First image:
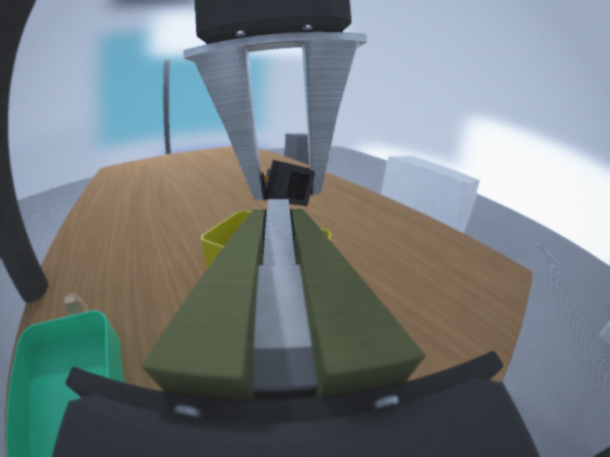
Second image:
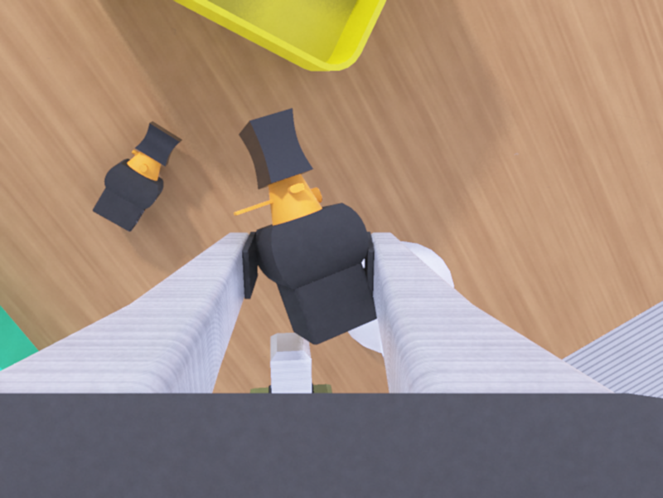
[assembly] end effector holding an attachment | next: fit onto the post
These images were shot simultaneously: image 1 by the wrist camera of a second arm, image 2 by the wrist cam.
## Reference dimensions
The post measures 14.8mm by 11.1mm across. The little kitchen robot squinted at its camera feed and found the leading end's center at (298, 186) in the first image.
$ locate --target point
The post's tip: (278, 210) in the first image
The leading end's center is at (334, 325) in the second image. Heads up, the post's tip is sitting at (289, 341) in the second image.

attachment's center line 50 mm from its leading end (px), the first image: (273, 180)
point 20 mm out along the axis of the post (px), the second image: (288, 276)
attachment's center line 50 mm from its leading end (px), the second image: (271, 142)
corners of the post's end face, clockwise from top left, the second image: (276, 333), (302, 332), (304, 350), (276, 352)
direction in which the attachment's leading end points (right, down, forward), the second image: [0.32, 0.94, 0.11]
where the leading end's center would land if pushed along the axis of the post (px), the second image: (334, 358)
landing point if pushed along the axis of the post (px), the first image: (299, 192)
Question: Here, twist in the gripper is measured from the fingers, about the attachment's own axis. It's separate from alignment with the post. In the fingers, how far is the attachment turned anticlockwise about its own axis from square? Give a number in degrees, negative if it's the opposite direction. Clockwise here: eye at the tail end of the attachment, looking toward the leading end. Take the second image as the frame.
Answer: 19
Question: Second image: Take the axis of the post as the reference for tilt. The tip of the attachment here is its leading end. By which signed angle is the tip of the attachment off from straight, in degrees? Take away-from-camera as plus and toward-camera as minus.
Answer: -12°
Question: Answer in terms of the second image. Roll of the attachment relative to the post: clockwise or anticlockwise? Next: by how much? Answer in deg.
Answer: anticlockwise, 15°
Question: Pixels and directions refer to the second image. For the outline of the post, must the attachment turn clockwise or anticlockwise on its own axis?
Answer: clockwise
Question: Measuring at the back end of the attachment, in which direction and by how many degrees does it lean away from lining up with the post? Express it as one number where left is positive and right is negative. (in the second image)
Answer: +18°
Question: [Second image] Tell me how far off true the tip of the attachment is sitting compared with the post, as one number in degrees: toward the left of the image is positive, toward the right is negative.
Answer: -18°
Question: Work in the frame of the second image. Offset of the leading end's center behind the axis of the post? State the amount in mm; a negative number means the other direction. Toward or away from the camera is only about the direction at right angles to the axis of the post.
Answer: -10.2
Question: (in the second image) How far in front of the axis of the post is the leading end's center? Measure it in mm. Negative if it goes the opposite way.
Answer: 10.2
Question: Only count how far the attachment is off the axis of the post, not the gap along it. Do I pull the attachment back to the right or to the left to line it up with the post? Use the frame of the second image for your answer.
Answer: left
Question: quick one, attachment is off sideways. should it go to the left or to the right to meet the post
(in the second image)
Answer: to the left
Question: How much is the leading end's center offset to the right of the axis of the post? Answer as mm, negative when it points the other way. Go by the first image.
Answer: 12.9
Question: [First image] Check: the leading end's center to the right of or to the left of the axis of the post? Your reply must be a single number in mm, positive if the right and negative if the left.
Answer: 12.9
